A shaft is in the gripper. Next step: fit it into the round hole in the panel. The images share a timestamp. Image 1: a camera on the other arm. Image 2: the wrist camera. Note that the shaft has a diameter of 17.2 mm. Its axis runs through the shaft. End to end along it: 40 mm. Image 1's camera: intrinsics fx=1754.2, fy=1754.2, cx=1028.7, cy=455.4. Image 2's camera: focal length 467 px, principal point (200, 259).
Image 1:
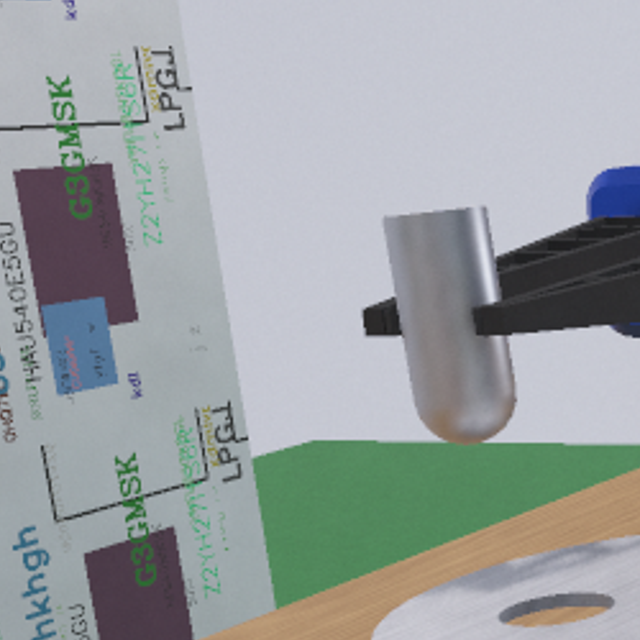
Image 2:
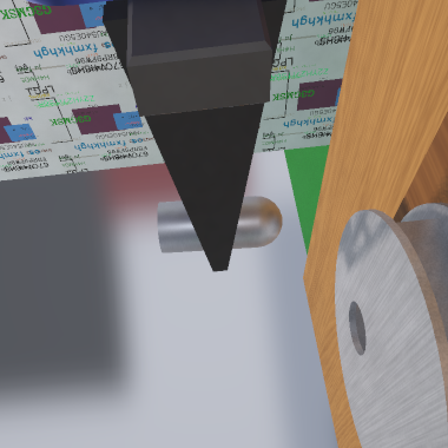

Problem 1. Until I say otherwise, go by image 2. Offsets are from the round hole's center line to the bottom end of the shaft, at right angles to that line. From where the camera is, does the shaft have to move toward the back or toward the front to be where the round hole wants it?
back

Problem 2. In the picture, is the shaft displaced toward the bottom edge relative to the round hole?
No

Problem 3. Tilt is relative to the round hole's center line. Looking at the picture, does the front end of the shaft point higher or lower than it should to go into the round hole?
lower

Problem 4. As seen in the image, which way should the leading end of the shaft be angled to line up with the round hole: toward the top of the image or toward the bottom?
top
